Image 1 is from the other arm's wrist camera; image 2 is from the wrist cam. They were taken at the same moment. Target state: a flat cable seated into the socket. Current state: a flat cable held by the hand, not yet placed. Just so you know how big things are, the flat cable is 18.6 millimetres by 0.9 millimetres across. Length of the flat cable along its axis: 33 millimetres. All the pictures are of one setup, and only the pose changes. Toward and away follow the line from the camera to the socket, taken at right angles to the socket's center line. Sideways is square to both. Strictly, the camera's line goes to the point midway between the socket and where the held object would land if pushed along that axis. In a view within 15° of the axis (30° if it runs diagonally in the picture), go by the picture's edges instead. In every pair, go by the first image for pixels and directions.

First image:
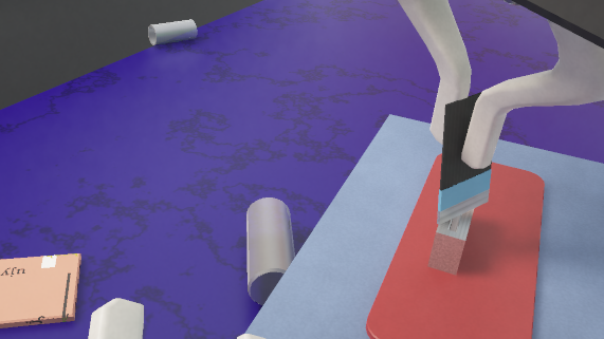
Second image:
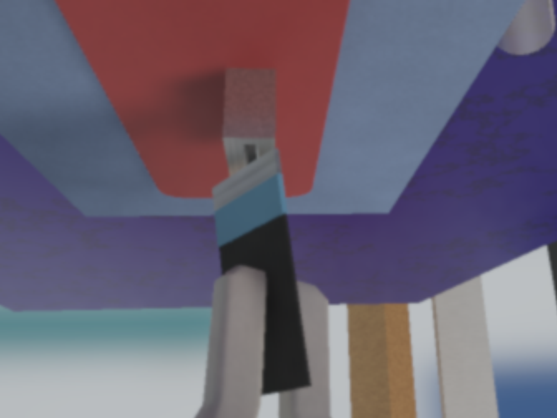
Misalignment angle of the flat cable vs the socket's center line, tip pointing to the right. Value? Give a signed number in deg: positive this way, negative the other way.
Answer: 8
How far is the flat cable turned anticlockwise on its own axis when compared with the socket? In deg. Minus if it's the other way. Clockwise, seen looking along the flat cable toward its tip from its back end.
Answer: -33
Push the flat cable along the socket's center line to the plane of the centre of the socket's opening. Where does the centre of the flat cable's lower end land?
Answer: [462, 215]
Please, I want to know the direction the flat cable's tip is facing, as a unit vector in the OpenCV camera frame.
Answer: [0.06, 0.89, 0.45]

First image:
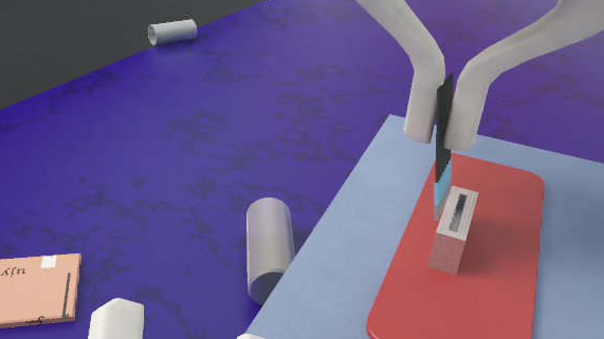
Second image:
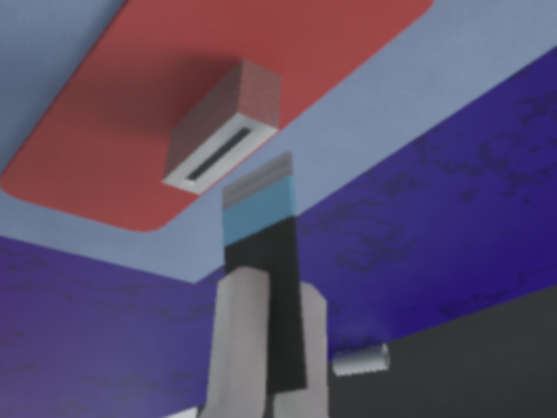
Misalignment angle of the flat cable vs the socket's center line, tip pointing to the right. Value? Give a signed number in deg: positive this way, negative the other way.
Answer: 11
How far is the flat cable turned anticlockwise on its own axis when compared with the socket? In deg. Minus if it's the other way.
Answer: -1
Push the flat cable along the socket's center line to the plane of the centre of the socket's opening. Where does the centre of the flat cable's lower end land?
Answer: [439, 217]
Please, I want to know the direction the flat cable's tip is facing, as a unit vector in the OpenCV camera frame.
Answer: [0.07, 0.94, 0.34]

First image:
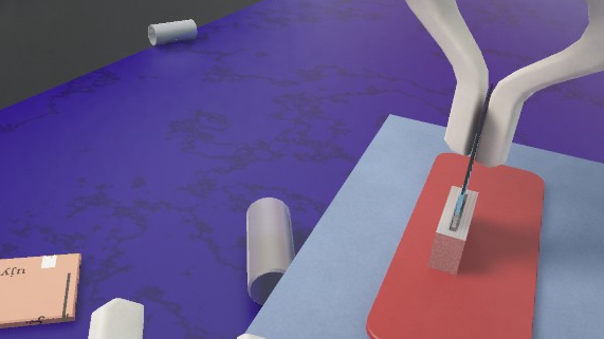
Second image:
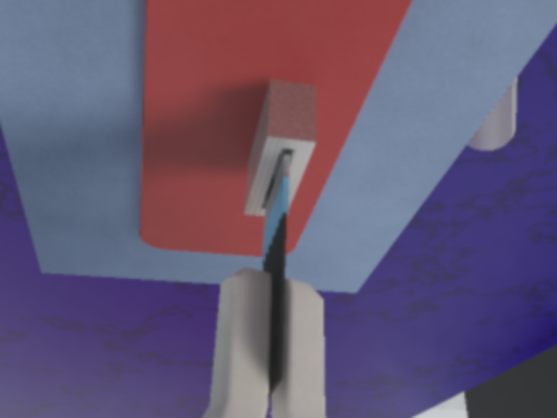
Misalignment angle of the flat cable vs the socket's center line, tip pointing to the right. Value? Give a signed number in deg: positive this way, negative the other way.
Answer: 0
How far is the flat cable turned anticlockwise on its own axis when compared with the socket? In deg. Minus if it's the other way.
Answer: 0
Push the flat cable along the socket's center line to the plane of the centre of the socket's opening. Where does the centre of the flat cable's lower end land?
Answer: [458, 210]
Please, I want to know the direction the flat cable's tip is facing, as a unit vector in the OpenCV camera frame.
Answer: [-0.06, 0.86, 0.50]

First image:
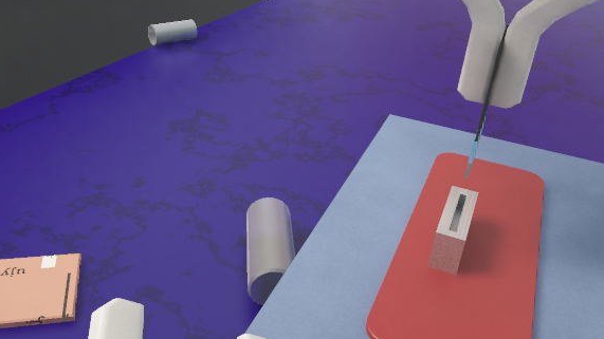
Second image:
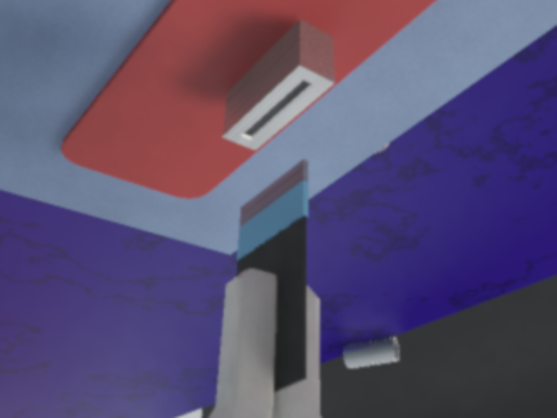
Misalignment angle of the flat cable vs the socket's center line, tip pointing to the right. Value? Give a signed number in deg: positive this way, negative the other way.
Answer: 0
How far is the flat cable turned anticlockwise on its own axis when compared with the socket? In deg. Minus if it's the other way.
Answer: 0
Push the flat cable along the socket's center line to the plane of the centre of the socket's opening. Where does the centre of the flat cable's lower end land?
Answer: [458, 211]
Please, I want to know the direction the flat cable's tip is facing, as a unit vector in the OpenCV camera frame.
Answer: [-0.06, 0.86, 0.50]
